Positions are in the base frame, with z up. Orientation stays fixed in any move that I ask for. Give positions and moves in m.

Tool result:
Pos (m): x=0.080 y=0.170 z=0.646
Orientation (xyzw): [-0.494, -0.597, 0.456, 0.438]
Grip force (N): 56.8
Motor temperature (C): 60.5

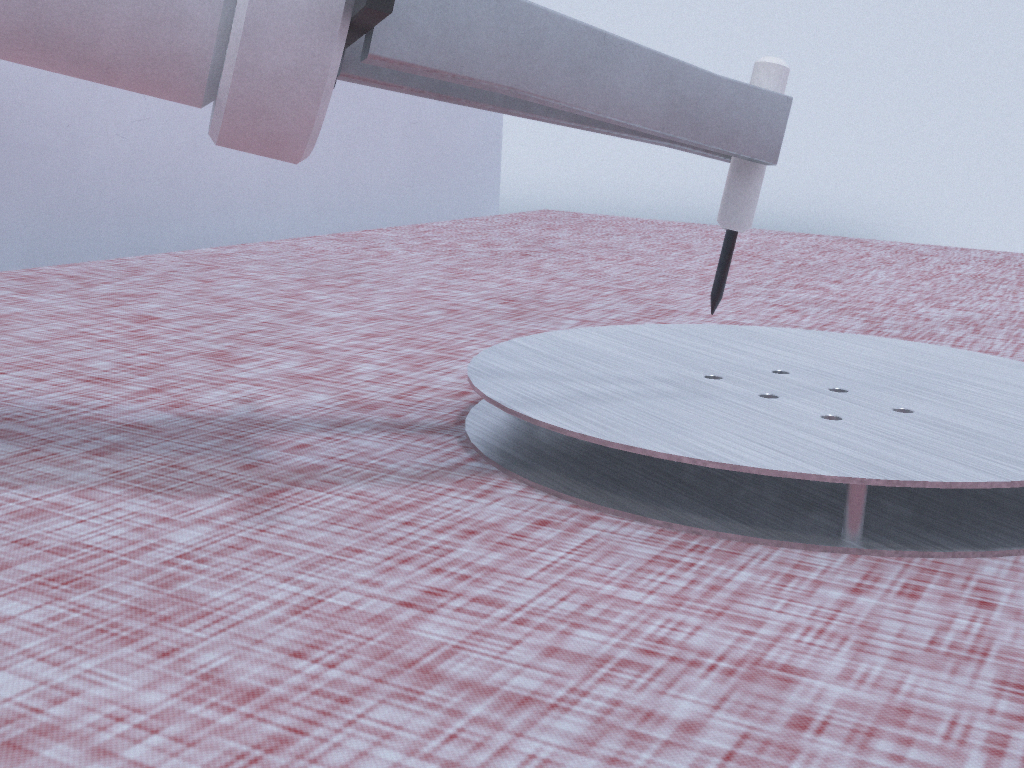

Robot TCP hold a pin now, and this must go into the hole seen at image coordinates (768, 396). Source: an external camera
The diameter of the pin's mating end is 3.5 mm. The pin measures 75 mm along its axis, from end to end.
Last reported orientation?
[-0.494, -0.597, 0.456, 0.438]
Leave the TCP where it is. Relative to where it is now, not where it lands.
x=0.000 y=0.000 z=0.000
